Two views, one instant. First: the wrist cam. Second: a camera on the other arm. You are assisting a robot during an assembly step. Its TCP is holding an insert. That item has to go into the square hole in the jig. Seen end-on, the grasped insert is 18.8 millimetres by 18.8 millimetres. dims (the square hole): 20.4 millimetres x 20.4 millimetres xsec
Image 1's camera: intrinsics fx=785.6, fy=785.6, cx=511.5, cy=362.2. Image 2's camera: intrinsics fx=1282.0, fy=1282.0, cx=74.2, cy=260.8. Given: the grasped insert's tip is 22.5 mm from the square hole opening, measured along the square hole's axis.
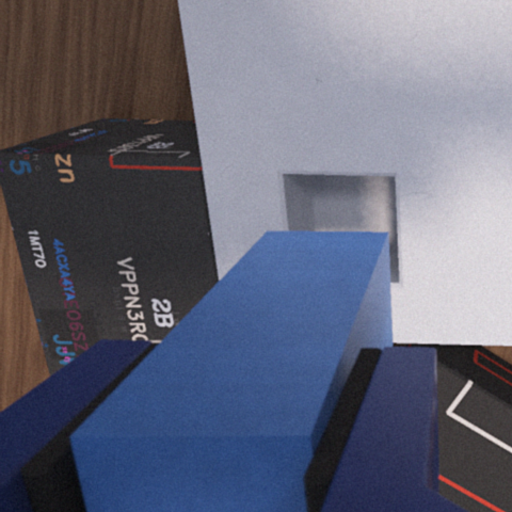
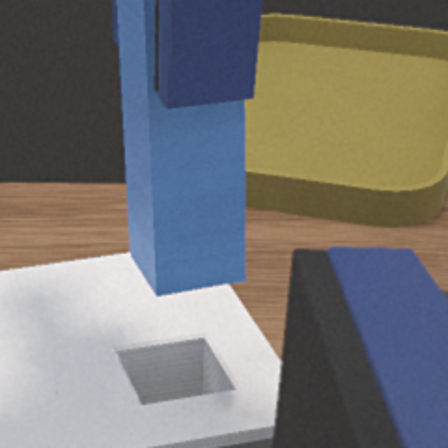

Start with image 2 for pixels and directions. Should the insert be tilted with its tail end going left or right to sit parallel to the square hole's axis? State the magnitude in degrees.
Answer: 3.0° right

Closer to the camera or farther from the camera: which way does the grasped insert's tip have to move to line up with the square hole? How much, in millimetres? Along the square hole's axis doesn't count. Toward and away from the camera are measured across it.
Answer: 3.7 mm closer

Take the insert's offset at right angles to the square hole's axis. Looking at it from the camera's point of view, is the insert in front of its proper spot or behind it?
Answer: behind

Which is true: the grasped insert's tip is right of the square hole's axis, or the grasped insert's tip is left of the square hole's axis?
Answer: right

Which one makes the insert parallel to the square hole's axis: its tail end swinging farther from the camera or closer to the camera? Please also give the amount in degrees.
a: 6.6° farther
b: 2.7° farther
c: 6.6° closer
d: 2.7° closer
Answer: d

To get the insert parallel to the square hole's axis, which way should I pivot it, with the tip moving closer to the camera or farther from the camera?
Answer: farther
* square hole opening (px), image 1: (342, 231)
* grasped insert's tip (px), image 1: (332, 288)
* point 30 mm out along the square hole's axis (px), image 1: (300, 286)
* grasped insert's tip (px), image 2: (186, 268)
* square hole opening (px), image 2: (174, 367)
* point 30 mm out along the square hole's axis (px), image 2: (177, 245)
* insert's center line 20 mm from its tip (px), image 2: (184, 179)
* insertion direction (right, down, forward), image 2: [0.02, 0.86, 0.51]
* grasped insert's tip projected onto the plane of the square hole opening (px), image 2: (184, 357)
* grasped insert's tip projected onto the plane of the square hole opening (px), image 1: (358, 247)

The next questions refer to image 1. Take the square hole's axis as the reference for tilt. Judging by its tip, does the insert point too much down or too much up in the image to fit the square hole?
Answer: down

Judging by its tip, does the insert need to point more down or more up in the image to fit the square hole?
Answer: up
